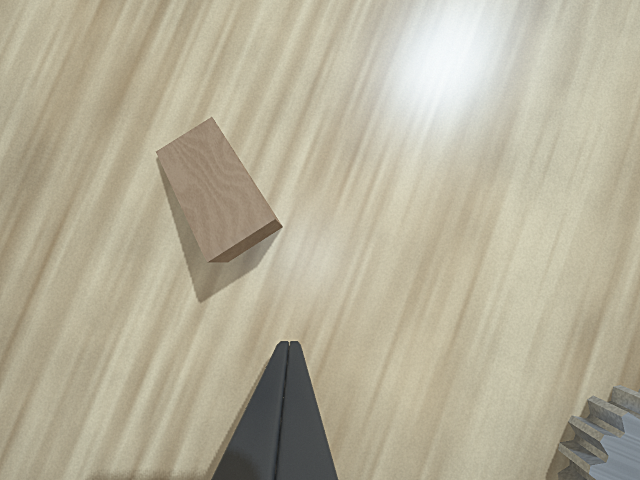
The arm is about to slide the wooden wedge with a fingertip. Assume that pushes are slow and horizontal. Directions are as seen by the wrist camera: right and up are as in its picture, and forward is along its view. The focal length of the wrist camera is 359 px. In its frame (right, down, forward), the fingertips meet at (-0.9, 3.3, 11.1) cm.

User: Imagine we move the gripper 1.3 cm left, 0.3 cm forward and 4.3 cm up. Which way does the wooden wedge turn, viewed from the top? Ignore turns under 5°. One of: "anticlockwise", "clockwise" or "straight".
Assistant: anticlockwise

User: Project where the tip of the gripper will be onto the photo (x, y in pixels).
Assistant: (249, 205)

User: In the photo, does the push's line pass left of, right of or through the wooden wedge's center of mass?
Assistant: Right of it

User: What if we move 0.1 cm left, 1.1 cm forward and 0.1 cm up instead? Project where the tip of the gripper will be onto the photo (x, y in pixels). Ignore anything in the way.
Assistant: (287, 332)

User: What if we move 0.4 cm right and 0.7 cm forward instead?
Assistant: (303, 338)
